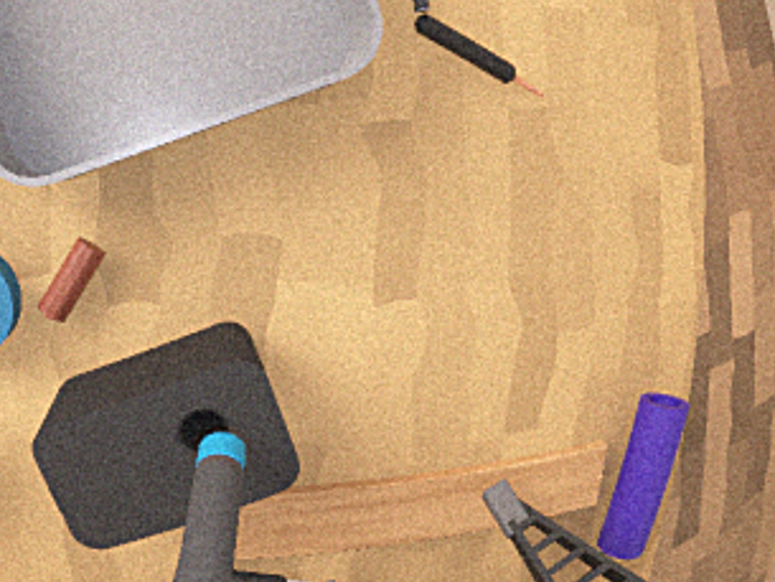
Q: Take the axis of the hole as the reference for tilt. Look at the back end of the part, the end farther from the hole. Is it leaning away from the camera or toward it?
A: Away

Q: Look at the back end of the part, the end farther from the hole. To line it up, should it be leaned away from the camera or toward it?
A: Toward it

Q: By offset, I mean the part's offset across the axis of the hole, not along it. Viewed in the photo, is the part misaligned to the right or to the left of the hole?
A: Right

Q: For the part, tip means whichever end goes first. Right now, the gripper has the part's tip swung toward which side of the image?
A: Right

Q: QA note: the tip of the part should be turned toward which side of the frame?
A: Left

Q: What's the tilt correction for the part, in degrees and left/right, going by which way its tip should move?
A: 10° left
